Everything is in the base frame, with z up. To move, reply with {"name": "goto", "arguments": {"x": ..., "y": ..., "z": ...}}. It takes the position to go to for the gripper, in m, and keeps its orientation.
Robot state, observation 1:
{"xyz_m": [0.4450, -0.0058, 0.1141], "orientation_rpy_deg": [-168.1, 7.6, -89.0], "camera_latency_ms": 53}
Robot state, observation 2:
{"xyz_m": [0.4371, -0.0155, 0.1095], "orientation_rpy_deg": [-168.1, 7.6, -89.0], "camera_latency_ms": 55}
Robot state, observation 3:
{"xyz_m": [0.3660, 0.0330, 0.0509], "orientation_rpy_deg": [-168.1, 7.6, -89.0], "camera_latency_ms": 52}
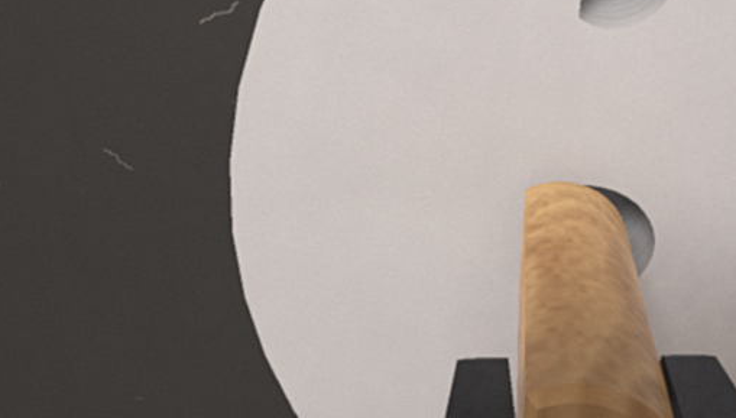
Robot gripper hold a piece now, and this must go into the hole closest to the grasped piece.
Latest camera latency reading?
52 ms

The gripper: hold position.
{"name": "goto", "arguments": {"x": 0.3660, "y": 0.0330, "z": 0.0509}}
